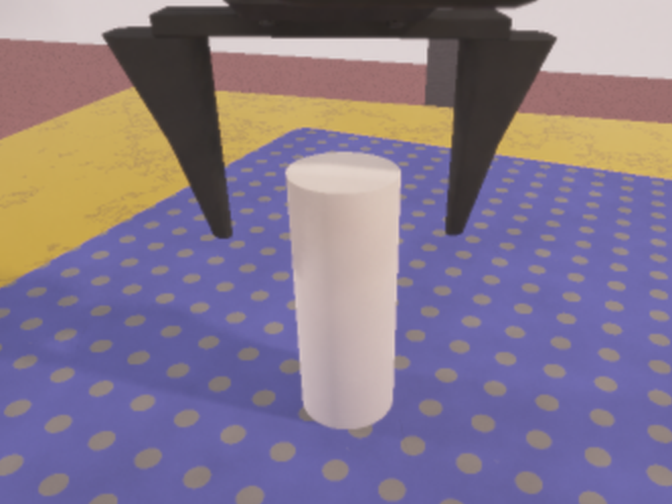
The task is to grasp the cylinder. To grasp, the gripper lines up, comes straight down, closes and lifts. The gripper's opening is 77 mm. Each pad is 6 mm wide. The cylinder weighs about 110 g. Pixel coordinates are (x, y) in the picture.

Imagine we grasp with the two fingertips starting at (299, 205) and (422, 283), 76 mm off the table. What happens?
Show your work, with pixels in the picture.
Way in: clear.
The fingers overlap it by 28 mm from their tips.
Width at the pads: 38 mm
Once gripped, the pads press on it about 5° from head-on.
Weight: about 110 g
Center of mass: (346, 297), 4 mm horizontally from the middle of where it's gripped
The pads can hold that.
Answer: It's held firmly, and lifts cleanly.
